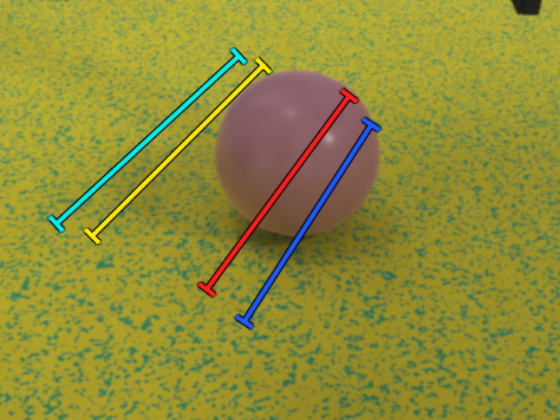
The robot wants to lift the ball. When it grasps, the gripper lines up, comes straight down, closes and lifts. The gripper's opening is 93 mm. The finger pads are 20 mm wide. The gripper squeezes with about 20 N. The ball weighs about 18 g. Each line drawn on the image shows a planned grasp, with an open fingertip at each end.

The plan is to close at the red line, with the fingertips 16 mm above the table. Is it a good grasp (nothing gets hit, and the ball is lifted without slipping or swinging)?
Yes
